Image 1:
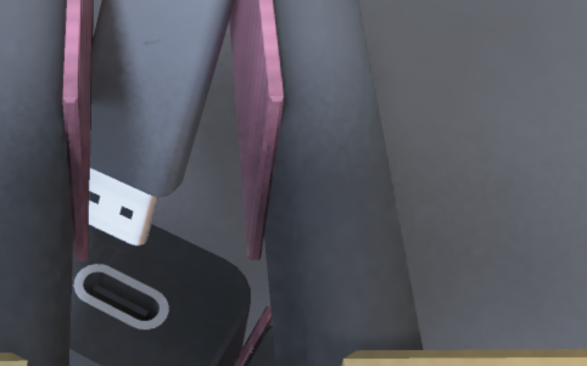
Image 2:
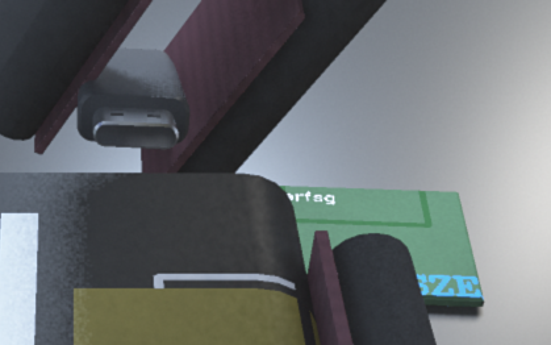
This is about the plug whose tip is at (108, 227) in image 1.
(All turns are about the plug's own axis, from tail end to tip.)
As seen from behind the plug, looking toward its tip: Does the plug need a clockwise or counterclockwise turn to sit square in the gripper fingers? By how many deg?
Counterclockwise, 25°
